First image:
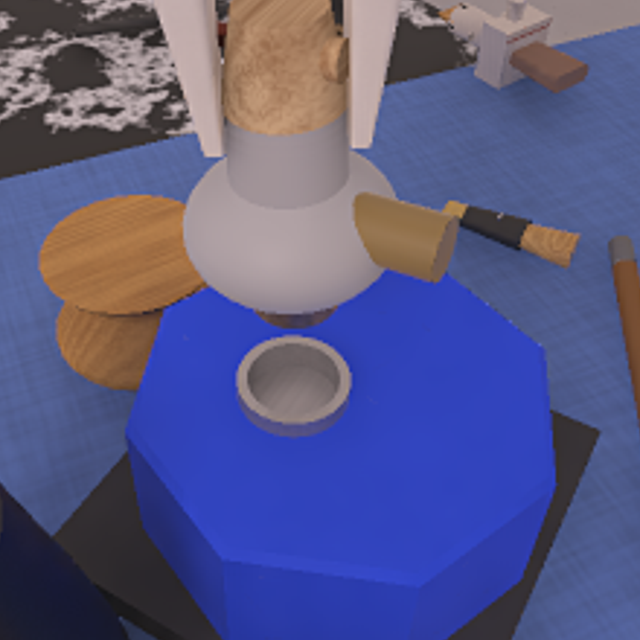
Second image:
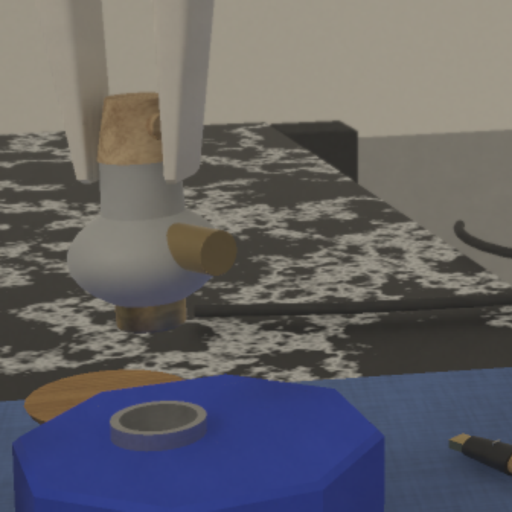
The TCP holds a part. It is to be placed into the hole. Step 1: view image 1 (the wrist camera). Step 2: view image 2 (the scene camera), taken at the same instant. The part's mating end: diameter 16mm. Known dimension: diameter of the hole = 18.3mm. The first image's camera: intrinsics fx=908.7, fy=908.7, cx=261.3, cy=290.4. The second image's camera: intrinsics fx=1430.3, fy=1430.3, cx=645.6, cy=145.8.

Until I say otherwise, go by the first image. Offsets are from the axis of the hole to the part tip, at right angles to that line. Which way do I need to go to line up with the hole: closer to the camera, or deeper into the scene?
Deeper into the scene.
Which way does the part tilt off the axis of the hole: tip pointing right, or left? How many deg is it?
Right, 3°
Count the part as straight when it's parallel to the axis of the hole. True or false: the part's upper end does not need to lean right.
false
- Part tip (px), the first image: x=295, y=297
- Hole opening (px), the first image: x=293, y=377
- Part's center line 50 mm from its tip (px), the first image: x=281, y=38
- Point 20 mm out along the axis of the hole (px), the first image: x=294, y=306
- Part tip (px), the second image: x=152, y=323
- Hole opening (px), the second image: x=158, y=417
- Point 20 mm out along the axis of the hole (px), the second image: x=156, y=338
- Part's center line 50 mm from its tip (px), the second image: x=136, y=117
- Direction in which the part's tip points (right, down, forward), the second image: [0.01, 0.98, 0.18]
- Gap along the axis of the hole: 24.6 mm
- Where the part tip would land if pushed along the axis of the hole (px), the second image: x=154, y=420
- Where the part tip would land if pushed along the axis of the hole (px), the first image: x=294, y=387
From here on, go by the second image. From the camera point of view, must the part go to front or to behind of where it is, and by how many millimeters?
To behind, 2.2 mm
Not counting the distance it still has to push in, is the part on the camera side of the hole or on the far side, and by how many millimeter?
On the camera side, 2.2 mm.
